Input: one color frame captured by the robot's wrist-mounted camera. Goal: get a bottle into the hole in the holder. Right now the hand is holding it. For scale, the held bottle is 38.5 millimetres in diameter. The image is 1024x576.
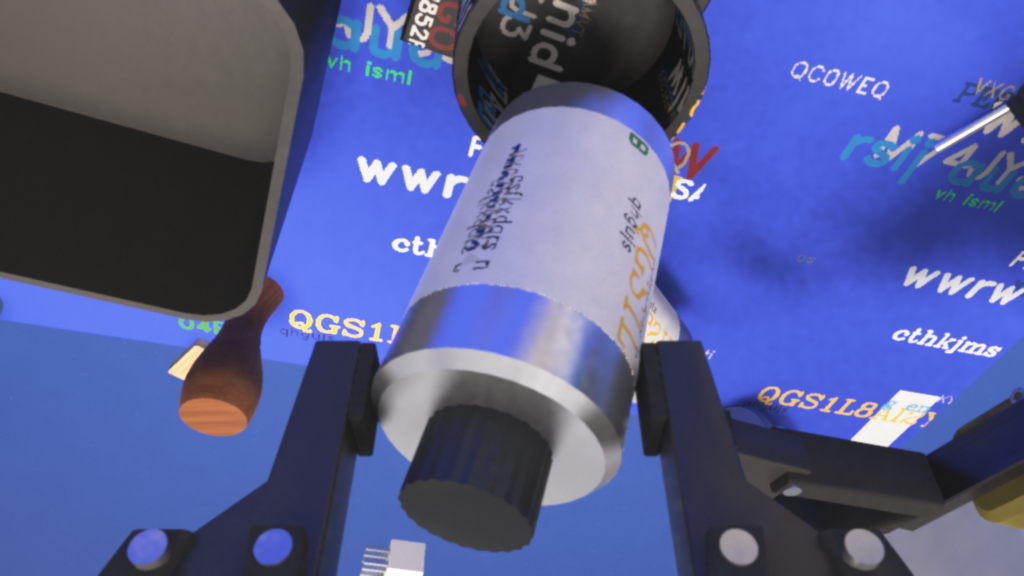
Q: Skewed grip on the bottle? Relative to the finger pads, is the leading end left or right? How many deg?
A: 14 degrees right
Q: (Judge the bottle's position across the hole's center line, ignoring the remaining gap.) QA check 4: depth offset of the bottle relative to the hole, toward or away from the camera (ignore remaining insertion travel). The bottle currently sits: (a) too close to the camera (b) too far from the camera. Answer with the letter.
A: b
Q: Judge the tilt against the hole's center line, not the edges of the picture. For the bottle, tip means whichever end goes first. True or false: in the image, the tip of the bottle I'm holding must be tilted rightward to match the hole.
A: False
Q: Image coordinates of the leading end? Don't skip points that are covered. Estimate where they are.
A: [581, 158]
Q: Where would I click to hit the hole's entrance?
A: [580, 76]
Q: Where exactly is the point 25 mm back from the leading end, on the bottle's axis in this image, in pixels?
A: [555, 239]
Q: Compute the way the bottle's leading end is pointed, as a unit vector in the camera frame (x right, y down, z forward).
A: [0.25, -0.70, 0.66]
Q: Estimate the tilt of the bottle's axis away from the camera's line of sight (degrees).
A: 38
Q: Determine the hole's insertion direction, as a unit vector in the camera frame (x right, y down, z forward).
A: [0.00, -0.71, 0.70]
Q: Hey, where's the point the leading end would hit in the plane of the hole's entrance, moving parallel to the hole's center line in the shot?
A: [578, 123]
